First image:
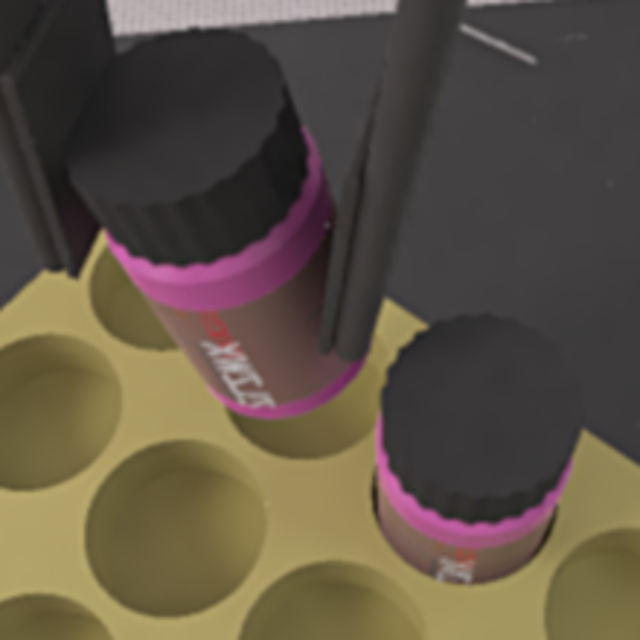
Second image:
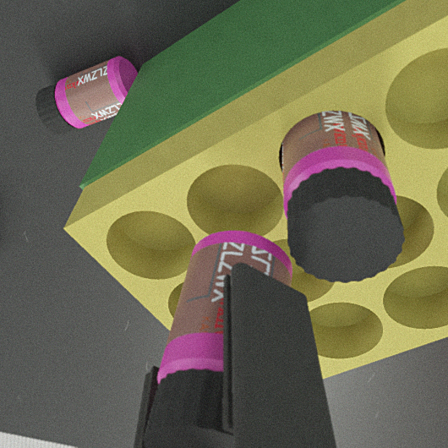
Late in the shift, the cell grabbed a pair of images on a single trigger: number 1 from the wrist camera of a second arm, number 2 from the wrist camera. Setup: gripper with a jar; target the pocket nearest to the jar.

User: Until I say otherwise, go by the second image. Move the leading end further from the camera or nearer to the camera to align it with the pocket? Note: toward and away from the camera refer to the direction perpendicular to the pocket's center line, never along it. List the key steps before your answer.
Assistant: The second image: leading end at (242, 259), pocket at (235, 204)
The first image: leading end at (287, 342), pocket at (306, 379)
Let g be the gap along the axis, d the offset away from the second image's camera, and s the offset to the right in the second image
s ≈ 3.7 mm
In the second image it looks 15.4 mm out along the axis: 0.62 g + 0.79 d - 0.01 s = 15.4
In the first image it looks -1.9 mm across the axis (right is positive): -1.0 d + 0.06 s = -1.9
Solving: g = 22.2 mm, d = 2.1 mm
So: nearer
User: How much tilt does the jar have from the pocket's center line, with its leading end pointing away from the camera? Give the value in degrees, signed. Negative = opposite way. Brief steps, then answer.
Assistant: Leading end at (242, 259)
50 mm back along its center line: (208, 441)
If it were straight, that would be at (230, 427)
The difference has a component of 19.7 px further from the camera
At about 2.63 px/mm, that's 19.7 / 2.63 = 7.5 mm
Its back end leans asin(7.5 / 50) = 9° that way, so its leading end points nearer to the camera
So: -9
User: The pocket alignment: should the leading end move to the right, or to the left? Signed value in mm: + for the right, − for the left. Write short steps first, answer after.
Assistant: Leading end at (242, 259), pocket at (235, 204)
Gap along the axis ≈ 22.2 mm
Pushed straight in, it lands at (246, 211)
Its miss has a component of 11.5 px to the right
Scale that way ≈ 3.09 px/mm
Offset = 11.5 / 3.09 = 3.7 mm
So: -3.7
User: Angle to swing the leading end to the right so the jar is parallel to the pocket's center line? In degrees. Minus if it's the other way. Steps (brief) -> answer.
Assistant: Leading end at (242, 259)
50 mm back along its center line: (208, 441)
If it were straight, that would be at (230, 427)
The difference has a component of 21.3 px to the left
At about 4.66 px/mm, that's 21.3 / 4.66 = 4.6 mm
Its back end leans asin(4.6 / 50) = 5° that way, so its leading end points to the right
So: -5
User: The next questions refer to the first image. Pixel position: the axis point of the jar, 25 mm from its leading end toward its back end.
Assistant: (241, 251)
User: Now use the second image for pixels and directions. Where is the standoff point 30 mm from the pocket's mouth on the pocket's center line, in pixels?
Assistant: (228, 272)
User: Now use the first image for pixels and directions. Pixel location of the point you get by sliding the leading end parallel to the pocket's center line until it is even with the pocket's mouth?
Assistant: (299, 399)
